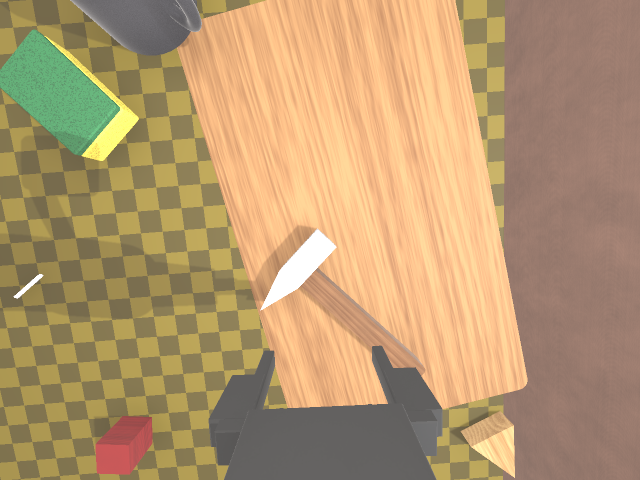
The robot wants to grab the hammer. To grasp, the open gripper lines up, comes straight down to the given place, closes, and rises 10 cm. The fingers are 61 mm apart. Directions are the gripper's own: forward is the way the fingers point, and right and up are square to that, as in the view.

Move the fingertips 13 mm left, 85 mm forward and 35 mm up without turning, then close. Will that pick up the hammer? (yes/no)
yes
